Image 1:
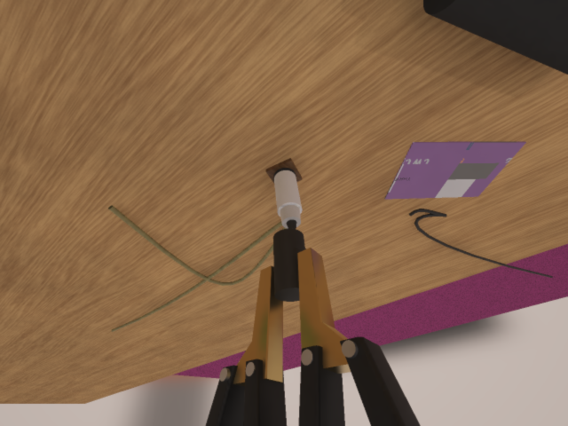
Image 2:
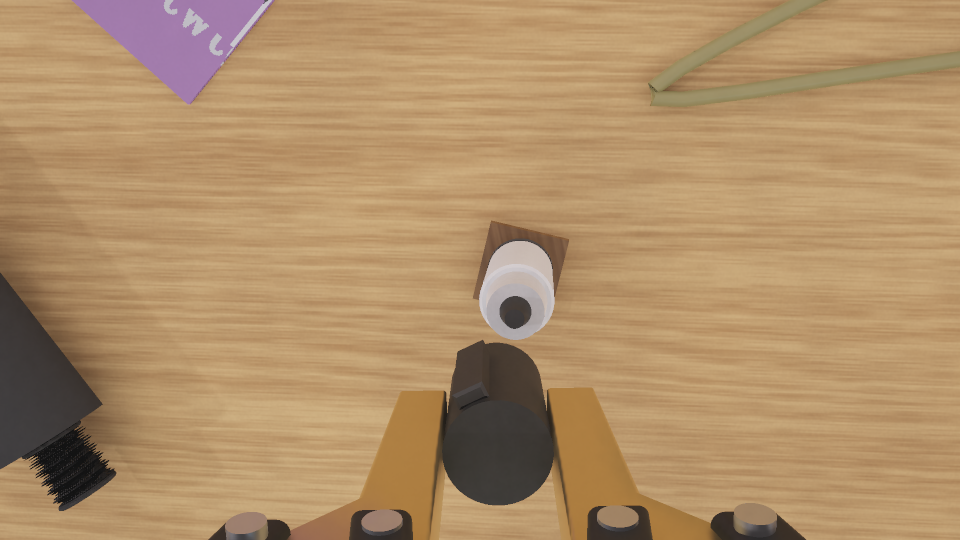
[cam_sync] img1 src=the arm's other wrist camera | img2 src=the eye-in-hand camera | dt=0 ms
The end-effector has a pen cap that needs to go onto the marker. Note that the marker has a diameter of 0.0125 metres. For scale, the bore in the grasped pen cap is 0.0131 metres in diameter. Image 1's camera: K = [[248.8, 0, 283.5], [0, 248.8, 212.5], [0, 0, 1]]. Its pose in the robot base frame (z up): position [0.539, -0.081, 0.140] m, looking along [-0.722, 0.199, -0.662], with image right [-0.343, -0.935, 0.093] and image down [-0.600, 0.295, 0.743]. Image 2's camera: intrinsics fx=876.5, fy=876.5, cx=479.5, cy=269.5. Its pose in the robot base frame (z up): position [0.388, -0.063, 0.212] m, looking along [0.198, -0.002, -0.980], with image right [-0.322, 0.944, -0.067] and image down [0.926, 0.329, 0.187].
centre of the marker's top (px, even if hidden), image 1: x=292, y=230
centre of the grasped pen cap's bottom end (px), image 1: x=288, y=237
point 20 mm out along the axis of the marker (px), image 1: x=297, y=261
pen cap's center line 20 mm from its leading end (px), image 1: x=291, y=272
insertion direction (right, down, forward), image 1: [-0.09, -0.74, 0.66]
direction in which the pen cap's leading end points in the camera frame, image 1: [-0.05, -0.77, 0.64]
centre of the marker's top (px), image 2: x=514, y=319
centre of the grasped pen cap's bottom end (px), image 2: x=496, y=385
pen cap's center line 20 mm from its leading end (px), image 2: x=497, y=426
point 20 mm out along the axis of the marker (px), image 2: x=511, y=348
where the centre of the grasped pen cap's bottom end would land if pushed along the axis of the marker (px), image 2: x=499, y=367
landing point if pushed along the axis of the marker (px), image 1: x=286, y=221
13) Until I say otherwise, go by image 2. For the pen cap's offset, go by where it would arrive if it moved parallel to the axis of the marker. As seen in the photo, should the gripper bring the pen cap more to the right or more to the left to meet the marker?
It should bring it more to the right.
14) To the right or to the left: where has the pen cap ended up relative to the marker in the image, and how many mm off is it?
To the left, 1.6 mm
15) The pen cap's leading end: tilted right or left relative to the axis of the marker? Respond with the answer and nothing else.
left
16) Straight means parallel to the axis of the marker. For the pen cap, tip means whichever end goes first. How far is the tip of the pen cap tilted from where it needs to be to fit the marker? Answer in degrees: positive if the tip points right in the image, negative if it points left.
-3°
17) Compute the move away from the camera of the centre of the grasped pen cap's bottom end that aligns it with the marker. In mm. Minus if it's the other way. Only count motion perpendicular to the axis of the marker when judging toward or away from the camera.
-9.8
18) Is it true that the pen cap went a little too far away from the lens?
Yes
